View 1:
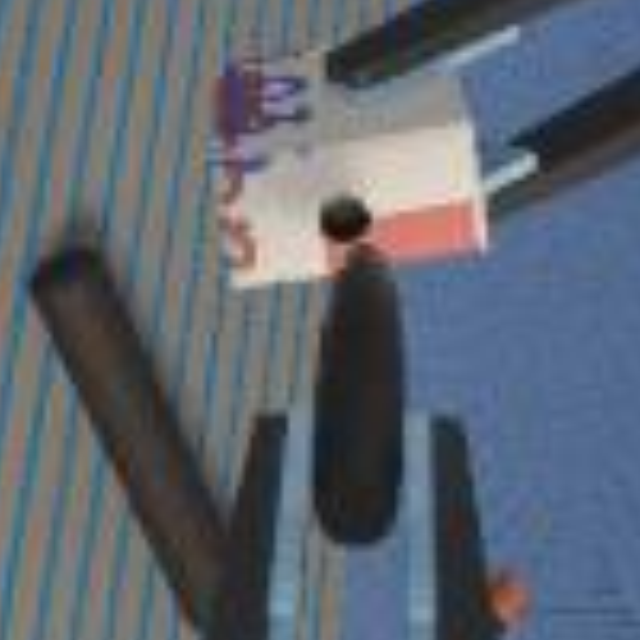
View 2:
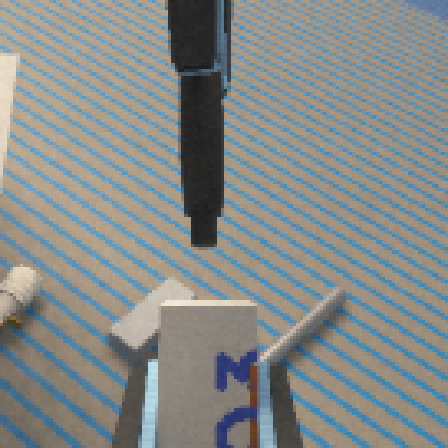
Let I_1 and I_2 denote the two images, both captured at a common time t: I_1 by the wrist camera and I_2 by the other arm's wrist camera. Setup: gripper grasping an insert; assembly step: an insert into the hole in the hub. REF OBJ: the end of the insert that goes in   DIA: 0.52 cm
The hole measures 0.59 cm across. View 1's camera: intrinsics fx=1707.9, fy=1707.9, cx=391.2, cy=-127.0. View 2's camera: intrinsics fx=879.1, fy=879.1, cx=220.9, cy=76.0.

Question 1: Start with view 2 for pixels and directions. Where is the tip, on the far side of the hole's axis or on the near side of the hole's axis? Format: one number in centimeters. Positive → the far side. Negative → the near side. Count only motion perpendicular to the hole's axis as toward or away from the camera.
-0.18

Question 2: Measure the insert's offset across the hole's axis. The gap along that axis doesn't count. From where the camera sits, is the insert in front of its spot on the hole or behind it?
in front

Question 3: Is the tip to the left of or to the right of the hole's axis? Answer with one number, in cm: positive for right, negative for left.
0.02

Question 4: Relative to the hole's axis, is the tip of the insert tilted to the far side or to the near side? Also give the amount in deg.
Near side, 5 degrees

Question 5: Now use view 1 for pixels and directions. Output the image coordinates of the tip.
(364, 261)

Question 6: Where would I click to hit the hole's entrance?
(344, 220)

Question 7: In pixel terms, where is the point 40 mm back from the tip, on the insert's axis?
(356, 487)

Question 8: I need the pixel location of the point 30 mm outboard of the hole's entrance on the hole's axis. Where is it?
(358, 351)

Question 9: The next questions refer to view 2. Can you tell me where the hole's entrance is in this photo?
(203, 306)

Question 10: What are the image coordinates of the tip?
(204, 245)

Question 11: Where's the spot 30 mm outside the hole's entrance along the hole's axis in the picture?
(204, 154)

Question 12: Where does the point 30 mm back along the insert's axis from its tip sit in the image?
(201, 102)

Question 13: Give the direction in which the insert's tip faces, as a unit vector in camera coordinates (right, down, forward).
[0.03, 0.92, -0.40]

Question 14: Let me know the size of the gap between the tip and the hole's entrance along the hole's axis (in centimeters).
1.14 cm

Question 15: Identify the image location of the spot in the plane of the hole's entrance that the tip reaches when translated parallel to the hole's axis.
(204, 306)

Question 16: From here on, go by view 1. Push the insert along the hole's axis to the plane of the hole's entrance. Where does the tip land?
(359, 216)

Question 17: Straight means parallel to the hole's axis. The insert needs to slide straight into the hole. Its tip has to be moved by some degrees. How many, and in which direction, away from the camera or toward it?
2 degrees, away from the camera.

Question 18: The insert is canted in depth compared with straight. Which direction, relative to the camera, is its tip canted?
Toward the camera
